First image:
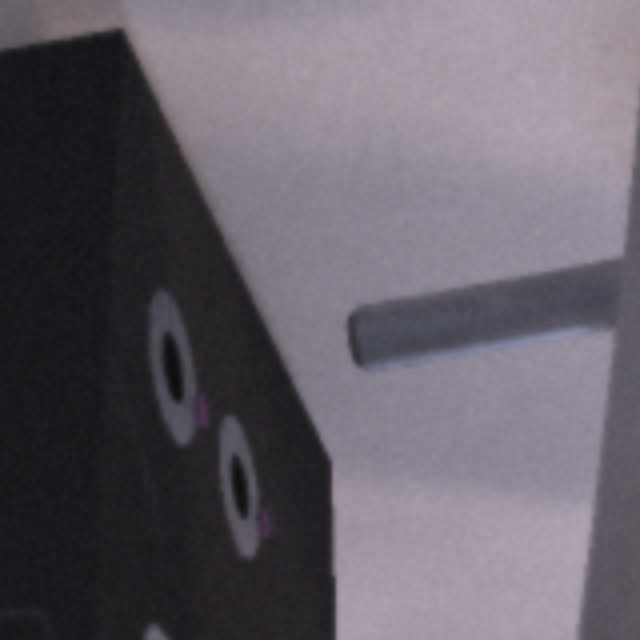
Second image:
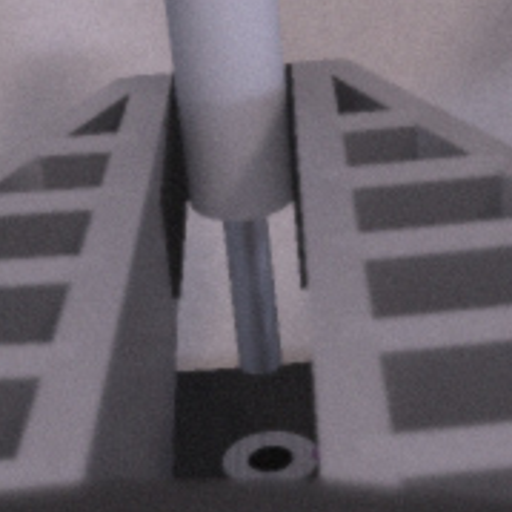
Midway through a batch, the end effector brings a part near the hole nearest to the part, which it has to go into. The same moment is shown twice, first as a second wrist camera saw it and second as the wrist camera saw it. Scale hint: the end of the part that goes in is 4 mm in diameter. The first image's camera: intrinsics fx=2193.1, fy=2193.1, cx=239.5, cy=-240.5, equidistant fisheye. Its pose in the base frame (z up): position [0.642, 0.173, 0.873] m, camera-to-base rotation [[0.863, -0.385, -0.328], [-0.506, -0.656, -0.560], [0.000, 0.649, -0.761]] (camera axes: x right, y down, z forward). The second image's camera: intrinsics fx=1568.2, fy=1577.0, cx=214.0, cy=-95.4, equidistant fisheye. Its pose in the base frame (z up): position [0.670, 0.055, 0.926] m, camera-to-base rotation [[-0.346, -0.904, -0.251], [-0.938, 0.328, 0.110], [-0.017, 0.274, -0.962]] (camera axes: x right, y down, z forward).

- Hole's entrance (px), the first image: (172, 367)
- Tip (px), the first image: (352, 341)
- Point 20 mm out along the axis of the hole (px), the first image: (512, 311)
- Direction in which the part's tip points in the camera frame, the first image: [-0.96, 0.21, 0.18]
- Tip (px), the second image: (261, 368)
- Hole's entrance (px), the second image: (270, 459)
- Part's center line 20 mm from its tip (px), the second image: (240, 176)
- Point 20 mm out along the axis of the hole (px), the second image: (252, 281)
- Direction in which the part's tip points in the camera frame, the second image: [0.10, 0.96, 0.27]
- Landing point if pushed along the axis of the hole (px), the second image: (270, 460)
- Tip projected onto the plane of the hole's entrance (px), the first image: (172, 370)
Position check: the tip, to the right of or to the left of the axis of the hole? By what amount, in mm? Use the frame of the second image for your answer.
0.0 mm
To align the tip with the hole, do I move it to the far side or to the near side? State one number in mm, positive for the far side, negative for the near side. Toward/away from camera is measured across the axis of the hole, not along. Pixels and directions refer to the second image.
+0.2
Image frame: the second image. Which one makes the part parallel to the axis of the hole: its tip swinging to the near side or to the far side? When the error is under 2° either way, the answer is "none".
none
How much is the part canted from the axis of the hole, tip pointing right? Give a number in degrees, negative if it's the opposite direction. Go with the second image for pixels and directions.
0
